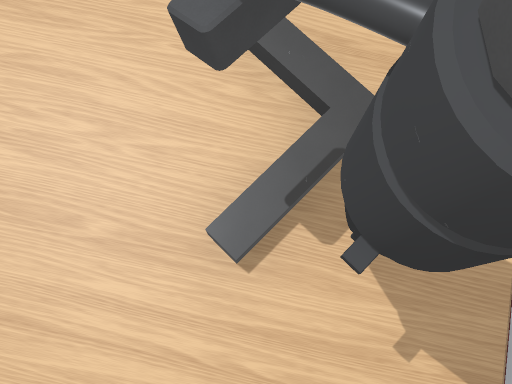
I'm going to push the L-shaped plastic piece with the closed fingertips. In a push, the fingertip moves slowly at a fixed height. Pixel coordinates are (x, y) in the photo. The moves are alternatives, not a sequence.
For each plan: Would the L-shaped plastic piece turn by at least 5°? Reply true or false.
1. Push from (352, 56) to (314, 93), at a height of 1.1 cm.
false
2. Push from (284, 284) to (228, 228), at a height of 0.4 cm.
true
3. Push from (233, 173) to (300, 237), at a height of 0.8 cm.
true
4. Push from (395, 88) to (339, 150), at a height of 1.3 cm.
true
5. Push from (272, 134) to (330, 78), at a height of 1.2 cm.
false
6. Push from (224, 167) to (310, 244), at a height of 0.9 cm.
true
